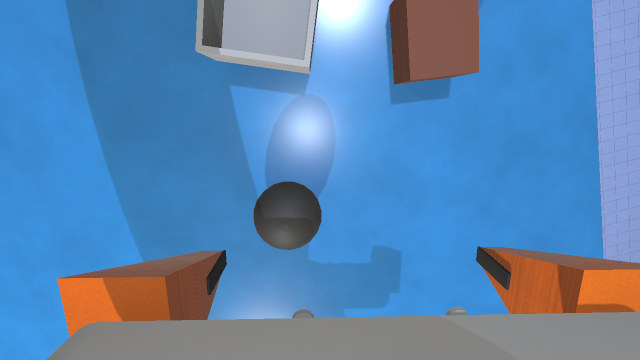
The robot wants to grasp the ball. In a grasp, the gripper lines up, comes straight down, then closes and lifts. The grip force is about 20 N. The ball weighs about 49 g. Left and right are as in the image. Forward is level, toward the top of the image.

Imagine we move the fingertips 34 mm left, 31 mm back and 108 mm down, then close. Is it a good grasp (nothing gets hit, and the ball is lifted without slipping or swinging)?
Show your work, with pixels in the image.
Open fingertips: (221, 227) and (351, 225)
Their height above the table: 50 mm
Way in: clear.
The fingers overlap it by 4 mm from their tips.
They meet a corner or a slope.
That's too steep for friction to hold.
Answer: No
